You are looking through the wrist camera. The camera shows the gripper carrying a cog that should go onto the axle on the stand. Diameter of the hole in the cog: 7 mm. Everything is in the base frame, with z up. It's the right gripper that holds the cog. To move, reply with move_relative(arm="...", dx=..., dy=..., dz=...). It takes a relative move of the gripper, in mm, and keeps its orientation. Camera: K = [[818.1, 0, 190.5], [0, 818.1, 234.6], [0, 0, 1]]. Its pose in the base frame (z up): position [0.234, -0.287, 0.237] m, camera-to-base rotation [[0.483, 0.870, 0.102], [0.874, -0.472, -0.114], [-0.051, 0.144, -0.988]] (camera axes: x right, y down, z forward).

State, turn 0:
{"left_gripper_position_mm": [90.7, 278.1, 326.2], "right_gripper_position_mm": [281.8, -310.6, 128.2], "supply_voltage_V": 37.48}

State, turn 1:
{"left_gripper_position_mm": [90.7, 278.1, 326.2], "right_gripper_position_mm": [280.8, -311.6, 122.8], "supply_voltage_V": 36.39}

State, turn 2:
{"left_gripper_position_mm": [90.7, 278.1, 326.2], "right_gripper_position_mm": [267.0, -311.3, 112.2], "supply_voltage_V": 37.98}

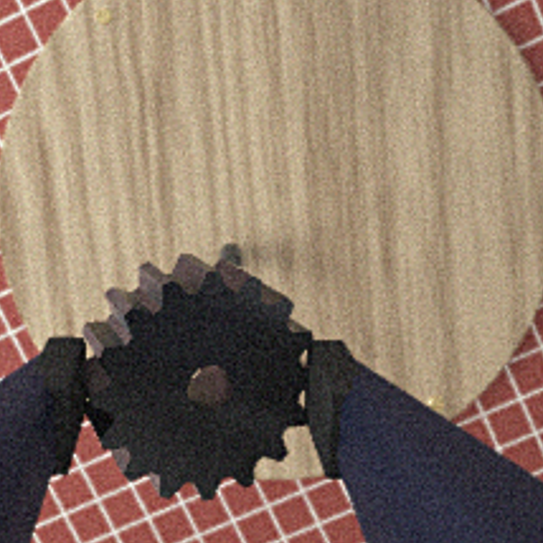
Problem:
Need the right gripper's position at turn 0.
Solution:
[281.8, -310.6, 128.2]
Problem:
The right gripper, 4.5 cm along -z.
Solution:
move_relative(arm="right", dx=0.0, dy=0.0, dz=-45.0)
